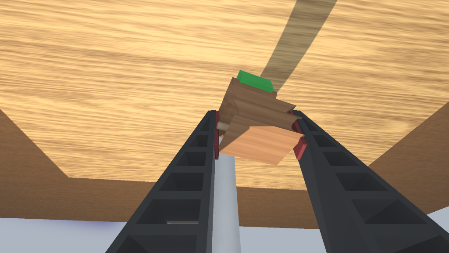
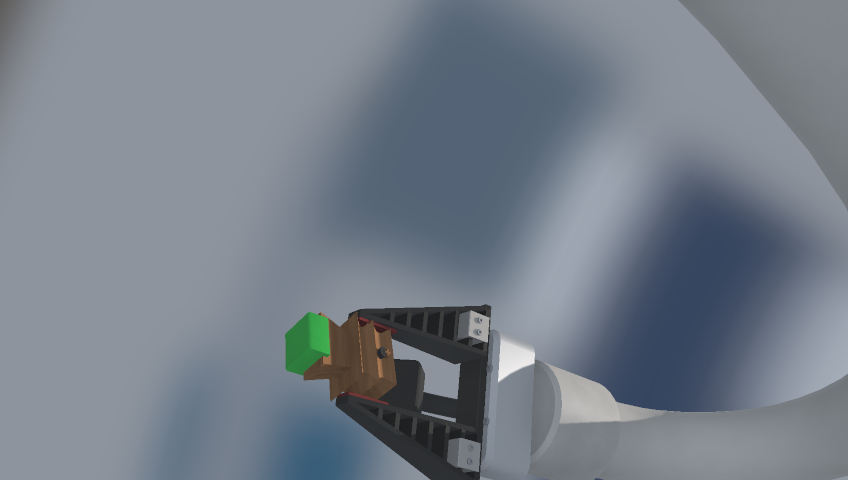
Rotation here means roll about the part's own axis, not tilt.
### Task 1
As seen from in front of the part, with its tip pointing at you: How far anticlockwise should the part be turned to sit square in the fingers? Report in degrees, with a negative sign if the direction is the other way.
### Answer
-20
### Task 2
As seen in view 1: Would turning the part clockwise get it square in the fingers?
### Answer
No
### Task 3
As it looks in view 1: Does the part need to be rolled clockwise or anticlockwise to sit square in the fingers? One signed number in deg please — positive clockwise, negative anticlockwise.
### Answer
-20
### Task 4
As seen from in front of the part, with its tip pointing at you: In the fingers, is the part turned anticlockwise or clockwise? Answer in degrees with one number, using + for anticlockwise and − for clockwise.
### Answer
+20
